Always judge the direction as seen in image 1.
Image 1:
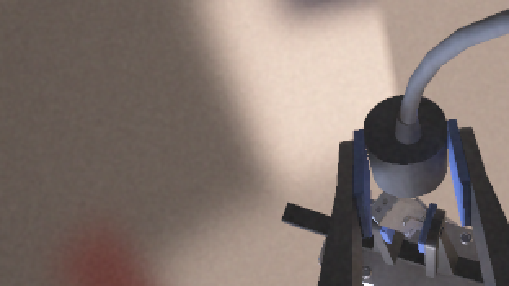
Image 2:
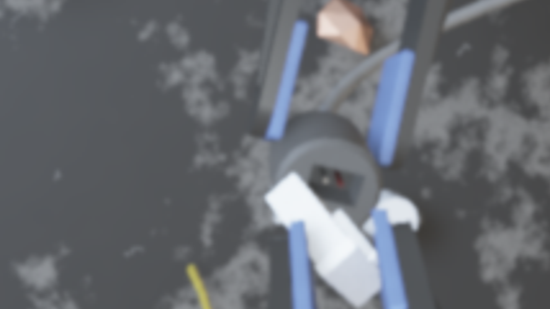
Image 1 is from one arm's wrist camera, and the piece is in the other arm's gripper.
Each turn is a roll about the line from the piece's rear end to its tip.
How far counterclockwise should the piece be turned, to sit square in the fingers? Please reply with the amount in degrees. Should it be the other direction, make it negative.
+26
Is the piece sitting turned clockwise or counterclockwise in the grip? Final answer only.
clockwise
